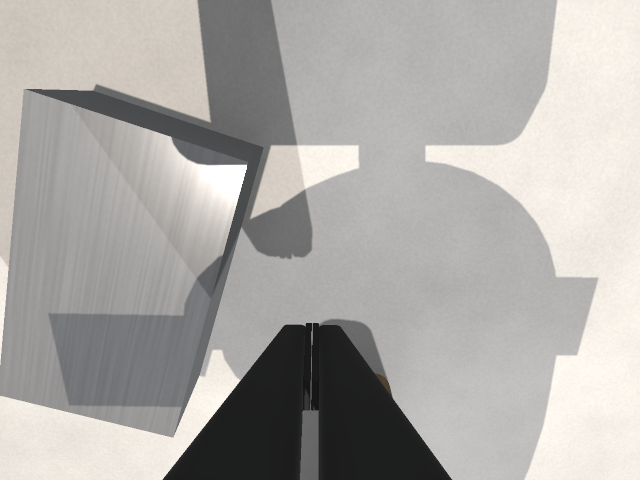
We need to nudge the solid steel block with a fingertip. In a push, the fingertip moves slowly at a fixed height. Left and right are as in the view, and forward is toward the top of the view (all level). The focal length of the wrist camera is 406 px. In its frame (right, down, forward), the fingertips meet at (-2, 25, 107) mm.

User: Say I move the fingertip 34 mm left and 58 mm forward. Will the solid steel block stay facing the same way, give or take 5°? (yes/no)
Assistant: no
